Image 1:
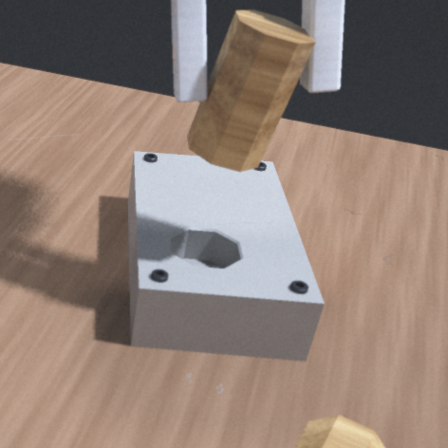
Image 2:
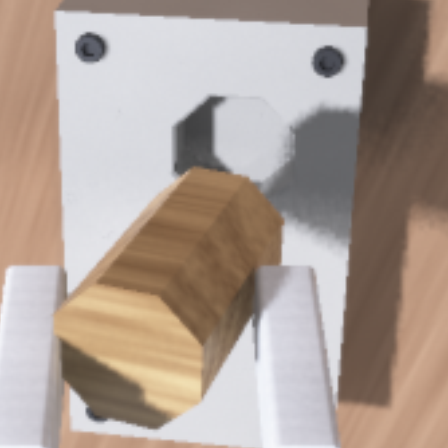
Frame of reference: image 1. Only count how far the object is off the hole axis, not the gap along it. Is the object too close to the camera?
Yes.

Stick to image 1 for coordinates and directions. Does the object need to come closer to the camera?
No.

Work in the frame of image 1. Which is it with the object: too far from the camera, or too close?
Too close to the camera, 3 mm.

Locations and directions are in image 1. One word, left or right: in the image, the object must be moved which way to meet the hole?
right

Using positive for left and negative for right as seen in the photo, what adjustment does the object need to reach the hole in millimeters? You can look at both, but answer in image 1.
-1 mm

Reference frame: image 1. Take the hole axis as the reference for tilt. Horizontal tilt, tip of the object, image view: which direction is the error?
Left

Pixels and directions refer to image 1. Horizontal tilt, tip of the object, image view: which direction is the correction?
Right

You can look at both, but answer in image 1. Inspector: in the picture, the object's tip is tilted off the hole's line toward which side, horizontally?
Left
